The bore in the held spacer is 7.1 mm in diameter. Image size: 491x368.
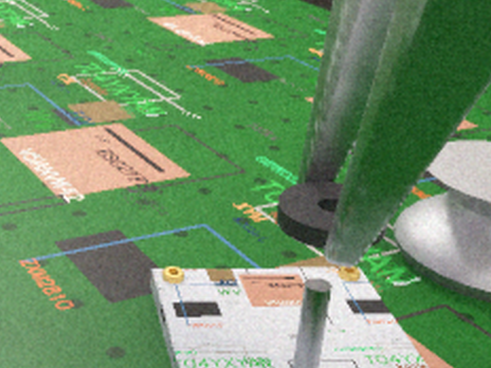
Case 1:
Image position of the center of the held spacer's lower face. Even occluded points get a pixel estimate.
(330, 224)

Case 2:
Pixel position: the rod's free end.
(318, 284)

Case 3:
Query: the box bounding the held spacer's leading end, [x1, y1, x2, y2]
[276, 200, 386, 251]

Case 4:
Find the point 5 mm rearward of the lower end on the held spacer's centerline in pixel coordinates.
(332, 205)

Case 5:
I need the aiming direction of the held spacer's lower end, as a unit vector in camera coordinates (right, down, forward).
[-0.02, 0.93, 0.37]

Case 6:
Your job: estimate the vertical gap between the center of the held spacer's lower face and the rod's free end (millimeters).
13.9

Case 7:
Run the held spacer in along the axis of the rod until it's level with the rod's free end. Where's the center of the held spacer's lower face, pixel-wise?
(322, 275)

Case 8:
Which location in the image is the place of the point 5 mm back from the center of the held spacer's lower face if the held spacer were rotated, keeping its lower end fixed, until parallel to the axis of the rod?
(333, 205)

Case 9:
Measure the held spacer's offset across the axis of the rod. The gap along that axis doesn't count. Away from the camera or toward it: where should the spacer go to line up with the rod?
Toward it

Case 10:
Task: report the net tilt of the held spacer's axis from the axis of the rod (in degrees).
3
